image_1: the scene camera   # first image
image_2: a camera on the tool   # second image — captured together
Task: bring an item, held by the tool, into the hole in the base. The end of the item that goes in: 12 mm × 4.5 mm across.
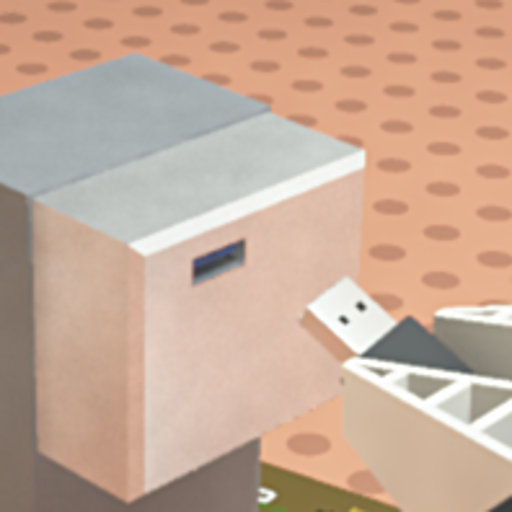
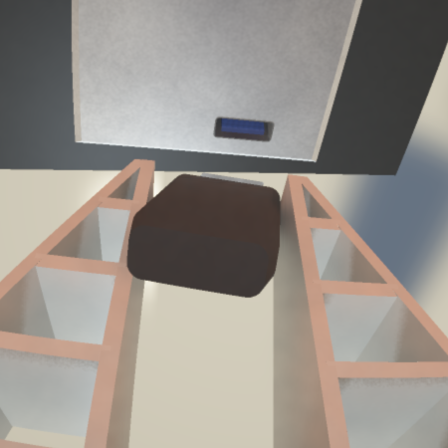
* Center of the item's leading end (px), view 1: (321,298)
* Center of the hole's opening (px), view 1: (219,261)
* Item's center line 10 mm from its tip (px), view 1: (365,339)
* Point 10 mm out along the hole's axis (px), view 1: (261,281)
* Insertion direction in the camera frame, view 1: [-0.74, -0.34, 0.58]
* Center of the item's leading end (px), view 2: (231,188)
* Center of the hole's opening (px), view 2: (243,129)
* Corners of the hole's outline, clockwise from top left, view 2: (216,117), (273,122), (269,141), (214,136)
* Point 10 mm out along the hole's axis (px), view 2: (246,157)
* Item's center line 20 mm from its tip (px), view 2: (219,212)
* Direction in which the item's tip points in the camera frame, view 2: [0.04, -0.18, 0.98]
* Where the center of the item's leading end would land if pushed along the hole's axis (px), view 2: (228,126)
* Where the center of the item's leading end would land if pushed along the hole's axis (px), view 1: (233,258)
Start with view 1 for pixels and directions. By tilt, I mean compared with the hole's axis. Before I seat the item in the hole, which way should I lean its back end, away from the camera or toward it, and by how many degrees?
Toward the camera, by 27 degrees.
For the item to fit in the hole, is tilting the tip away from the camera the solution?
Yes
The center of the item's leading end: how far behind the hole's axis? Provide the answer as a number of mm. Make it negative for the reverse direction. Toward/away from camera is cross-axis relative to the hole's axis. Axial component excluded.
+3.1
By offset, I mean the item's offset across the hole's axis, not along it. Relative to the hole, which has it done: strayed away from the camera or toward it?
away
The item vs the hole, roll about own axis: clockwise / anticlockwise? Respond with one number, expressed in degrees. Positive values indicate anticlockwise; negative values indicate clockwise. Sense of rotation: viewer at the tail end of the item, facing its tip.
0
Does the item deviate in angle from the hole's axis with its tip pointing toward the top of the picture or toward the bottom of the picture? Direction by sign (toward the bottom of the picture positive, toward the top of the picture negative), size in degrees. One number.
-18
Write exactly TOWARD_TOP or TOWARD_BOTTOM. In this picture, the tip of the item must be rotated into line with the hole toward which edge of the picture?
TOWARD_BOTTOM
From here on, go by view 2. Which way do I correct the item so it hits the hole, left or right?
right
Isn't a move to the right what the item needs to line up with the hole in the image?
Yes
